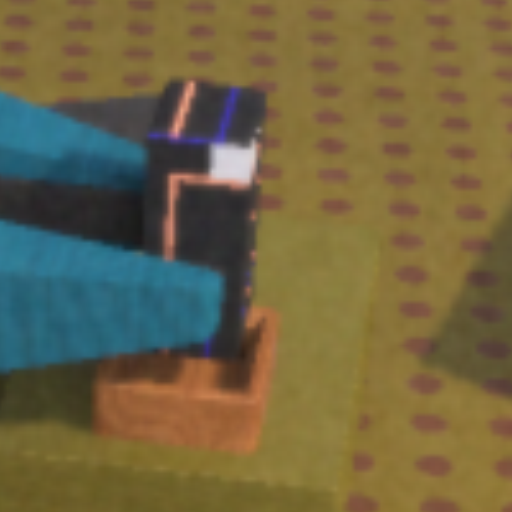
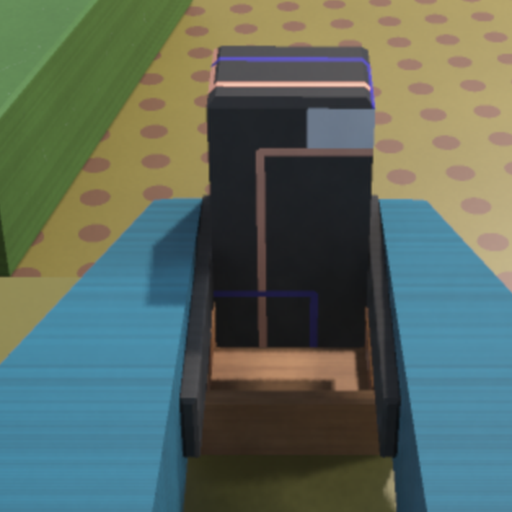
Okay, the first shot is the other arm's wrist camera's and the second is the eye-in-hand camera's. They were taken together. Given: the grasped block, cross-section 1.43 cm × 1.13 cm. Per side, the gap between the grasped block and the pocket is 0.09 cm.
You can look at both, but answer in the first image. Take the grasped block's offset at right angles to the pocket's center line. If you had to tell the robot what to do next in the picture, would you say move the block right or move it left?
I'd say move it left.
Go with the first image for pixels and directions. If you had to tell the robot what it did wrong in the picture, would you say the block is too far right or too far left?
I'd say it's too far right.
